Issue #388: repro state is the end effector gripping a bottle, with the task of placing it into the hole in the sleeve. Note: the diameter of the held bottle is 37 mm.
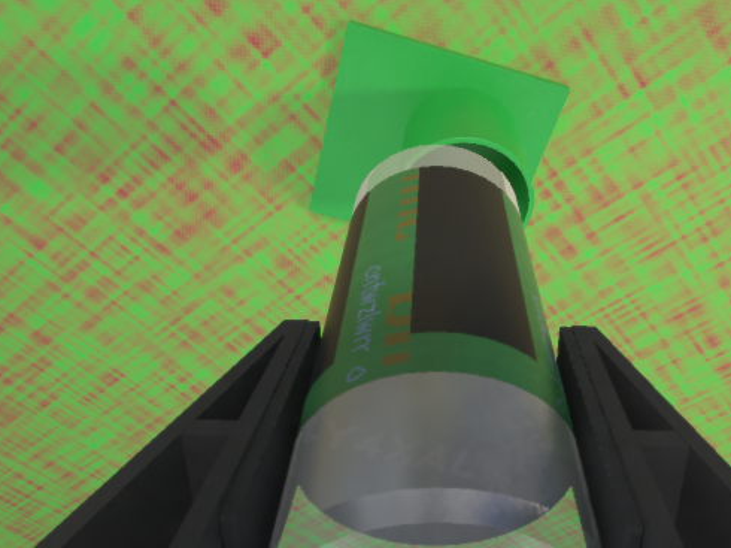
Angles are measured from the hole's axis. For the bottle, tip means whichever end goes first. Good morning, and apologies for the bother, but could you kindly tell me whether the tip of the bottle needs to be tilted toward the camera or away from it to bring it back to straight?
Away
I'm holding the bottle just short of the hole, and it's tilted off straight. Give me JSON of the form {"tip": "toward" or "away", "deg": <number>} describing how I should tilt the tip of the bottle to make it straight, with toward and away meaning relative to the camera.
{"tip": "away", "deg": 2}
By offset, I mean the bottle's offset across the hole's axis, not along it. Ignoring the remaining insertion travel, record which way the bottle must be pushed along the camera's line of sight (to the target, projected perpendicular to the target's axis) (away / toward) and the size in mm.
Away, 14.6 mm
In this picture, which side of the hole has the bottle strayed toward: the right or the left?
It has strayed toward the left.
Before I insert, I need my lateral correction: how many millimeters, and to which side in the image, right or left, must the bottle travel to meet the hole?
7.0 mm, right
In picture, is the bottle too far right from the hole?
No
